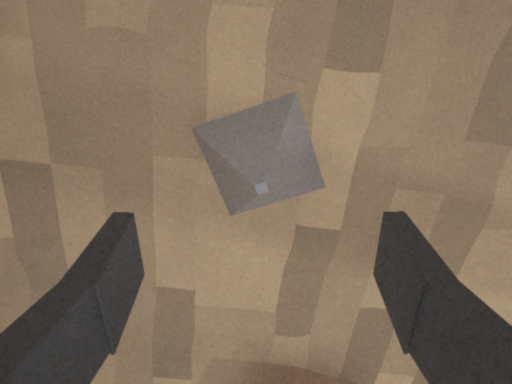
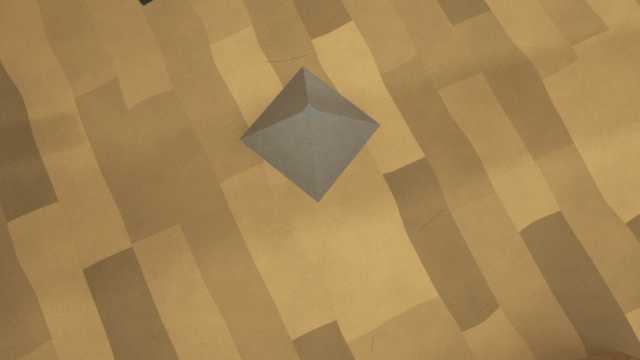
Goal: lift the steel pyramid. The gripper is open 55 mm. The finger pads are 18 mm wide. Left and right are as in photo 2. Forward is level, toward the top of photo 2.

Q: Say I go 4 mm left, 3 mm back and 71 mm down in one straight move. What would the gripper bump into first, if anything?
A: Nothing
